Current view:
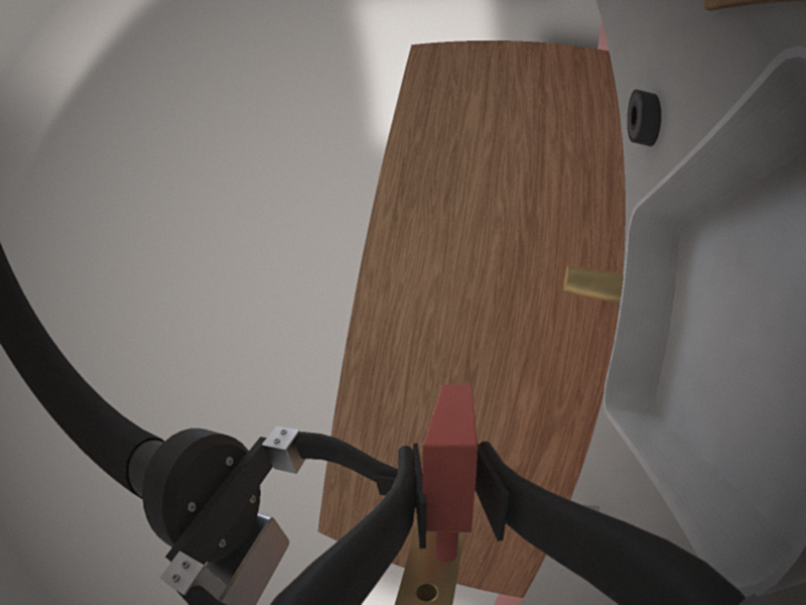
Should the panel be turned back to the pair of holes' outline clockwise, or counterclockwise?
clockwise
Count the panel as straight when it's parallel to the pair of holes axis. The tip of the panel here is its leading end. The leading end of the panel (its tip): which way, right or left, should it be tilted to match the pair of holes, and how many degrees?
Left, 10°
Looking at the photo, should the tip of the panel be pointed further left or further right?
It should be pointed further left.
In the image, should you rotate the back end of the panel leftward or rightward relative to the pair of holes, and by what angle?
Rightward, 10°
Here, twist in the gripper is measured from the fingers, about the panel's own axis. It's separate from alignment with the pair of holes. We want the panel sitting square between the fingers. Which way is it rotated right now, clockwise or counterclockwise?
Right now it's rotated clockwise, by 11°.
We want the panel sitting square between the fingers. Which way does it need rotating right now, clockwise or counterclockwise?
It needs rotating counterclockwise, by 11°.
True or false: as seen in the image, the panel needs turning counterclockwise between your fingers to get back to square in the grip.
True
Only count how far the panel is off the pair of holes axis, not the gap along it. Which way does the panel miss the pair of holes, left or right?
right
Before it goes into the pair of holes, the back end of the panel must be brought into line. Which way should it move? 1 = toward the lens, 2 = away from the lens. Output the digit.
1
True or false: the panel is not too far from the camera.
False
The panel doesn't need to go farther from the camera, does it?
No, it doesn't.
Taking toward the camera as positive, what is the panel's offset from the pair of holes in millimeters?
-3.7 mm
